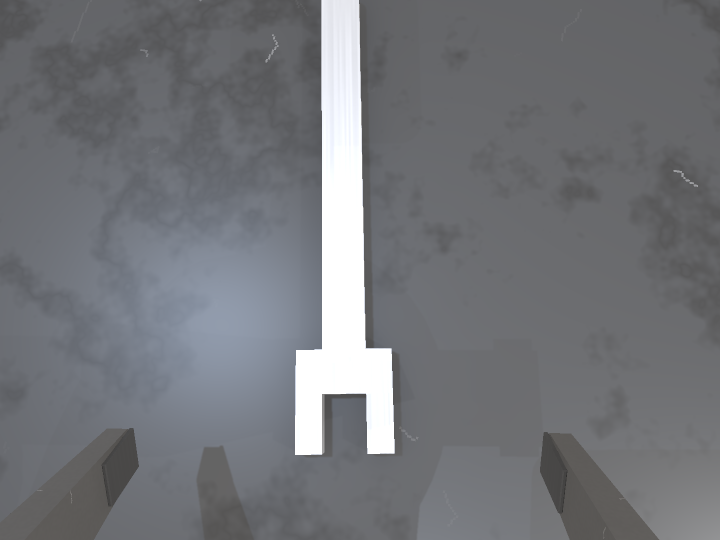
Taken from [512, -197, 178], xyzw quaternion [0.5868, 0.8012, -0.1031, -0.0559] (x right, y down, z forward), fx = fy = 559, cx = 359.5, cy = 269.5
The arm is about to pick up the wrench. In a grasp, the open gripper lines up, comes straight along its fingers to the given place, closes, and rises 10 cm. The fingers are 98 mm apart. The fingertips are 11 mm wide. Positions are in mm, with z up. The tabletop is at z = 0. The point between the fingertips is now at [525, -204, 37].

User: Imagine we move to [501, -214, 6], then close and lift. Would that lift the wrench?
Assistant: Yes.

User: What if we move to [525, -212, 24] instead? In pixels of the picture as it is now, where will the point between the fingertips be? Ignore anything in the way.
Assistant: [311, 435]

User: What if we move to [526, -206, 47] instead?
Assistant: [320, 452]

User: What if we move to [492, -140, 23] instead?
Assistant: [602, 396]
